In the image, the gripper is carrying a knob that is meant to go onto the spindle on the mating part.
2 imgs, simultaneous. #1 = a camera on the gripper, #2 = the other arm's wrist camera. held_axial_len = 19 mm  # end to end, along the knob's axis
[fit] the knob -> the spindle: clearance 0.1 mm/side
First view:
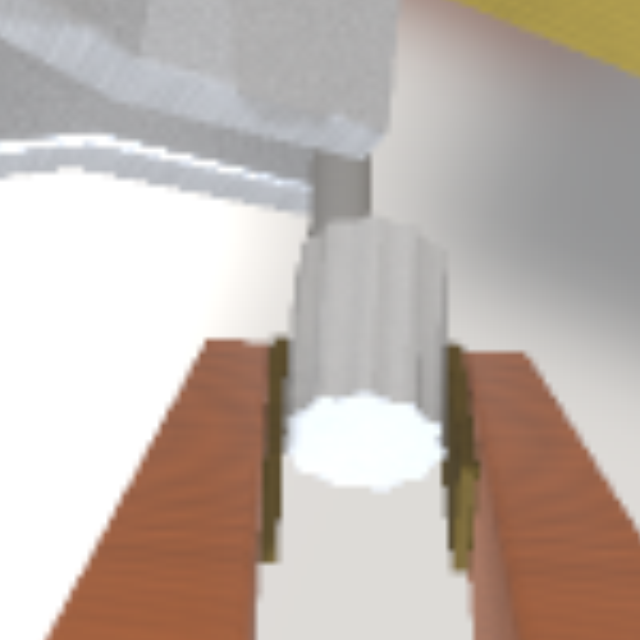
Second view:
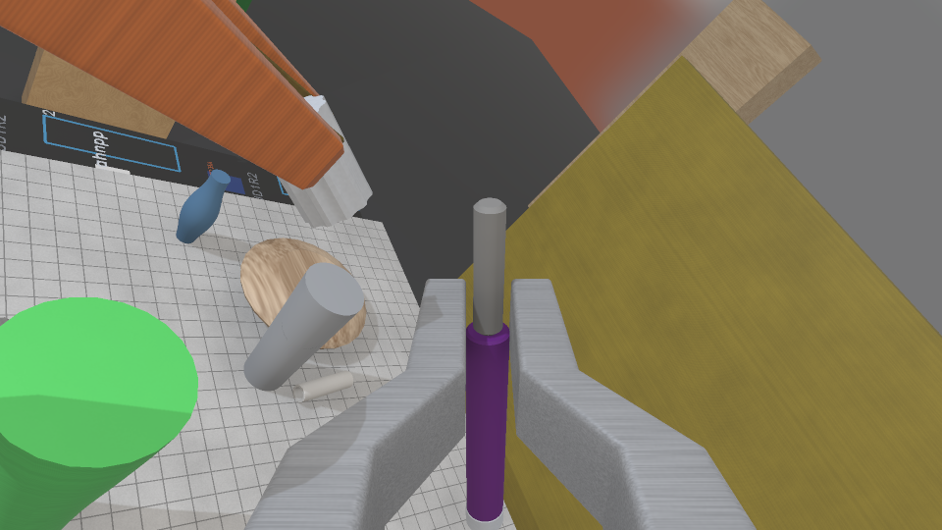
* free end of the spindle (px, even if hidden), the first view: (335, 335)
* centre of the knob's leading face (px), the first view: (372, 265)
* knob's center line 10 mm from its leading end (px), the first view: (367, 353)
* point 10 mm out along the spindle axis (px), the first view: (331, 427)
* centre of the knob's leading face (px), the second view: (338, 205)
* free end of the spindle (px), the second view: (490, 202)
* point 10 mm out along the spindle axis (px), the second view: (490, 155)
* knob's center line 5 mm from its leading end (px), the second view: (326, 183)
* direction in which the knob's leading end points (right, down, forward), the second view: [0.32, 0.74, 0.59]
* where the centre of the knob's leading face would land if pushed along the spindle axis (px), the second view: (339, 217)
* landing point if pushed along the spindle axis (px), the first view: (373, 240)
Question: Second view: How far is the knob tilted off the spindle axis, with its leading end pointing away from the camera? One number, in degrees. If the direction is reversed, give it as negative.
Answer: 6
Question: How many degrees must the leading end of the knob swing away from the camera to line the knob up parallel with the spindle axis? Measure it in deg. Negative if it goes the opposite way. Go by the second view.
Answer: -6
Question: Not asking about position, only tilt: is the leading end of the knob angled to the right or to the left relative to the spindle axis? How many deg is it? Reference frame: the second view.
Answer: 19° right
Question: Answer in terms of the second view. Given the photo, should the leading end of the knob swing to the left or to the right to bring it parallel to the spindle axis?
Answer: left
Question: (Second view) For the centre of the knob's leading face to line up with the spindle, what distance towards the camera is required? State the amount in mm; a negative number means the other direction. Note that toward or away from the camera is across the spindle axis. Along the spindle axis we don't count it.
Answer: -4
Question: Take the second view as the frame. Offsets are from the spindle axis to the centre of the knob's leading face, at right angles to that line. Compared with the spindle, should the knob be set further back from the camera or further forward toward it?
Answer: Further back
